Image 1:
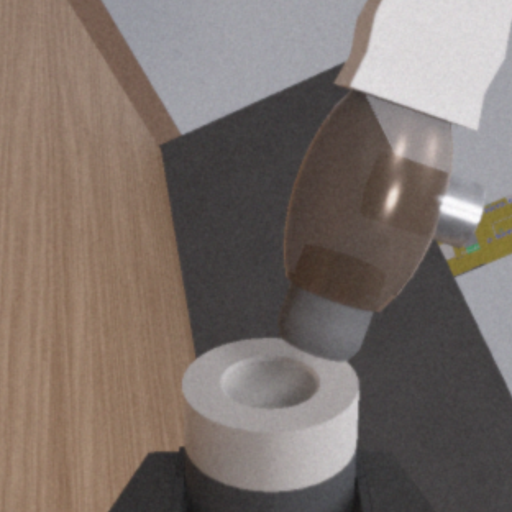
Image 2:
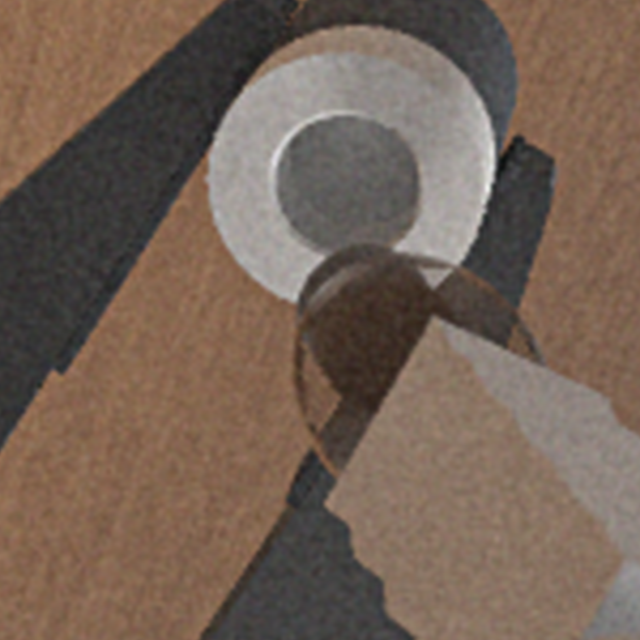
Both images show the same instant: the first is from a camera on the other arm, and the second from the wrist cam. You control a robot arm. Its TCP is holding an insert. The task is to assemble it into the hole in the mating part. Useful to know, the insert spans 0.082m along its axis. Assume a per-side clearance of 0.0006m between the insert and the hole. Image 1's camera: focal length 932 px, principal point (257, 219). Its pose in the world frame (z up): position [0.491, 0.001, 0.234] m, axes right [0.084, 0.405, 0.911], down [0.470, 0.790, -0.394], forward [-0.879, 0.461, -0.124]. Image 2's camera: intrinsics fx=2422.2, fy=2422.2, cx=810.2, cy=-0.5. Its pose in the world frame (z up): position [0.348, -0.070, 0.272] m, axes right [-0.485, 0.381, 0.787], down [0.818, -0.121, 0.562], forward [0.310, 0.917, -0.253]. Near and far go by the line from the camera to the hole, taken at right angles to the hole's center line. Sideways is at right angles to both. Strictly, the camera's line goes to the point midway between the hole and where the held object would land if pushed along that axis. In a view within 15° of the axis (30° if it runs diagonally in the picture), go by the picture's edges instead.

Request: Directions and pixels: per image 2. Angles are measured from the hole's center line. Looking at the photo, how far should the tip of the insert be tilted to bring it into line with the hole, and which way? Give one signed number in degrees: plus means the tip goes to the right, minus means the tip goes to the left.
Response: 21°
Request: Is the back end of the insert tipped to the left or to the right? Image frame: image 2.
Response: right
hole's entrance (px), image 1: (270, 381)
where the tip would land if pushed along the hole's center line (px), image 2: (370, 264)
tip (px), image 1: (314, 346)
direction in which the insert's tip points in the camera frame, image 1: [-0.32, 0.94, 0.14]
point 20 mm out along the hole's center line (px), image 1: (270, 188)
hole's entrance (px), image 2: (346, 185)
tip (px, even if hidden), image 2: (356, 299)
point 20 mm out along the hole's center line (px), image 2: (290, 304)
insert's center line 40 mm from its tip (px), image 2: (576, 593)
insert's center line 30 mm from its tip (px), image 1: (428, 30)
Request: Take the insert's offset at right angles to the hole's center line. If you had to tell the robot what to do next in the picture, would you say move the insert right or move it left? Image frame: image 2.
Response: I'd say move it left.
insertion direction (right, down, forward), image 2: [-0.03, -0.25, 0.97]
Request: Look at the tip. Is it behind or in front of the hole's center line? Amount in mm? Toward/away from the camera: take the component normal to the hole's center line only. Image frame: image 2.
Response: behind, 4 mm
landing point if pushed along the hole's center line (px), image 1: (312, 401)
